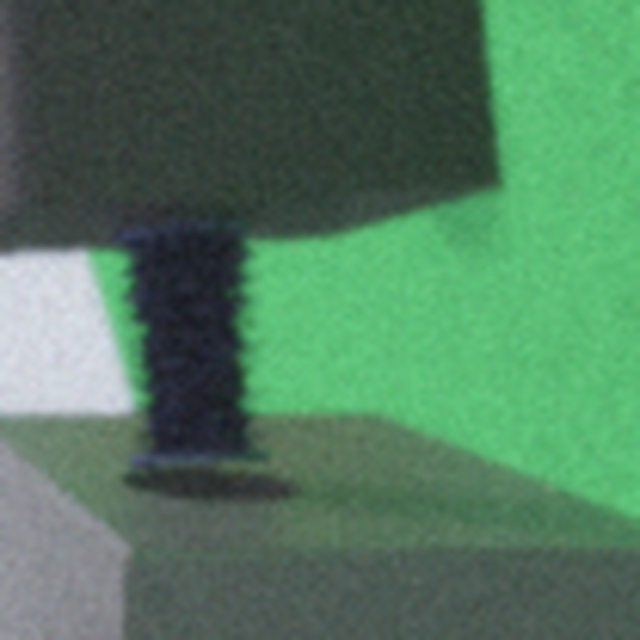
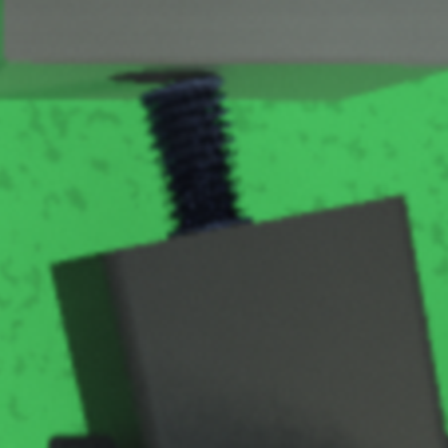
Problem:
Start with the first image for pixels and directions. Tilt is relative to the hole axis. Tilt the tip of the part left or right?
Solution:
Left
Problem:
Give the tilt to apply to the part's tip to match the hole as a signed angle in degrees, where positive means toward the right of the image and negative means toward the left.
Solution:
-6.3°
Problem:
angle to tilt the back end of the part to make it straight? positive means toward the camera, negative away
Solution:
+9.6°
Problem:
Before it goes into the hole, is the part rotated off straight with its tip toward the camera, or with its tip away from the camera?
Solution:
It's rotated with its tip toward the camera.
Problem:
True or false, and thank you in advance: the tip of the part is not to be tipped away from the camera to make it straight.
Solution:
False
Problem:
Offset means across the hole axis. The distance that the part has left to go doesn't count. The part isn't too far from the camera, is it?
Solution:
Yes, it is.
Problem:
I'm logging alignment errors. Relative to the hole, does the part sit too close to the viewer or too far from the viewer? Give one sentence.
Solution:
It sits too far from the viewer.
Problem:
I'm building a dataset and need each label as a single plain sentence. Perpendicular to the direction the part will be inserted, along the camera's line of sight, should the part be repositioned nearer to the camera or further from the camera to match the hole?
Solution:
It should be repositioned nearer to the camera.
